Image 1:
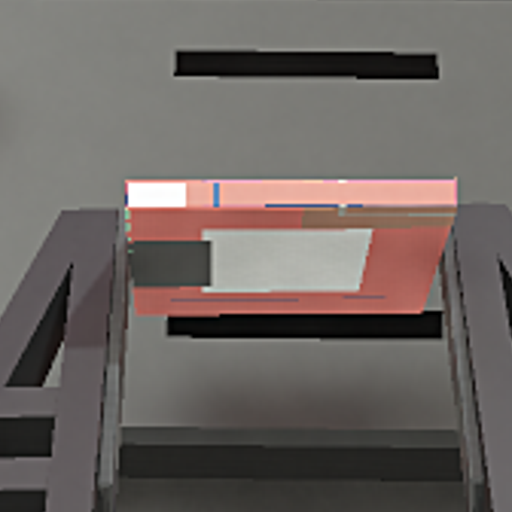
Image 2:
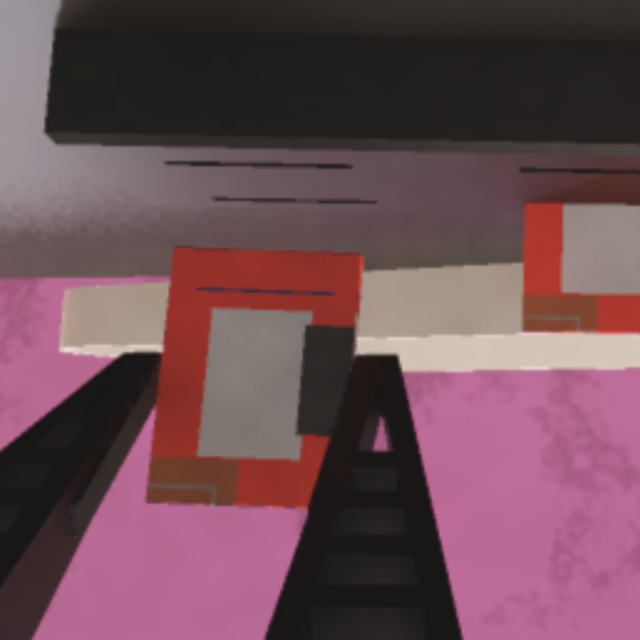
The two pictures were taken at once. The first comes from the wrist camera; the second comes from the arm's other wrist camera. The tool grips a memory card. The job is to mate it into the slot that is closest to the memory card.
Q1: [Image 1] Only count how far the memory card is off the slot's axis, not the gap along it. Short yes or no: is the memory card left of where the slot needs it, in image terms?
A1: Yes

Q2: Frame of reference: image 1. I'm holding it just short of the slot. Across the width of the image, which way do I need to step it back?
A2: To the right.

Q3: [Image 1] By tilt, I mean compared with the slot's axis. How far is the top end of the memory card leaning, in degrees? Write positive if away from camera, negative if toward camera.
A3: -2°

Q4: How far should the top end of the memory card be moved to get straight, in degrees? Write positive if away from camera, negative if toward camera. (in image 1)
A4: +2°

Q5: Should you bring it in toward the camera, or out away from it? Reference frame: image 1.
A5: Out away from it

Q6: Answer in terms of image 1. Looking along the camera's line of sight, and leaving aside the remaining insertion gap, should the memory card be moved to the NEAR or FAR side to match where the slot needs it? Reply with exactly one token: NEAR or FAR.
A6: FAR
